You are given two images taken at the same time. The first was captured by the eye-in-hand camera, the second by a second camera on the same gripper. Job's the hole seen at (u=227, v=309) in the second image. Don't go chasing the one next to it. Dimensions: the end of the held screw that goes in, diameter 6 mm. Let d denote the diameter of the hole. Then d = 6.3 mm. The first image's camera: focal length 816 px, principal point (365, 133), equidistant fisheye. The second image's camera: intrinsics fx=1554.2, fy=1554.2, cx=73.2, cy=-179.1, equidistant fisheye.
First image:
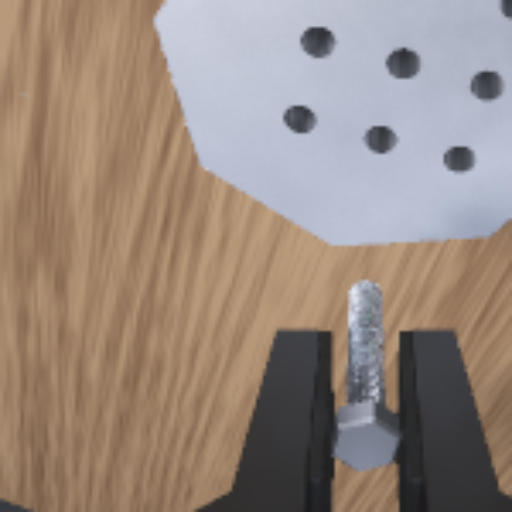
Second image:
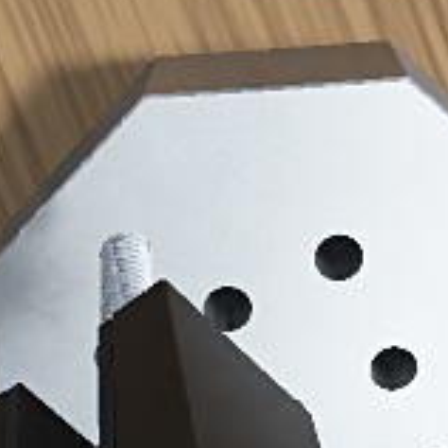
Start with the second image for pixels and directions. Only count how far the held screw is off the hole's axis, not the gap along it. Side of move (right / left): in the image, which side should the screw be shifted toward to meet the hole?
Right
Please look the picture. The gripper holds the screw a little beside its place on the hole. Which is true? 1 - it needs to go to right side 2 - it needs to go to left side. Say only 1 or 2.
1
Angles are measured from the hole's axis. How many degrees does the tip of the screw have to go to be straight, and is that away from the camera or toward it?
14.4°, away from the camera
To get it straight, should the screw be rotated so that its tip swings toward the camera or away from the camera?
Away from the camera
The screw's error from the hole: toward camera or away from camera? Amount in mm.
Toward camera, 13 mm.
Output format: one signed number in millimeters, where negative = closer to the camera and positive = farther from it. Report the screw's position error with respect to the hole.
-13
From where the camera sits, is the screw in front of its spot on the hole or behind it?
in front
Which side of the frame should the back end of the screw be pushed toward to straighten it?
Left
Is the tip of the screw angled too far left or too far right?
Too far left
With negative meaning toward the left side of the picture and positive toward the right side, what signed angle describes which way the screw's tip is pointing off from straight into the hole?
-7.4°
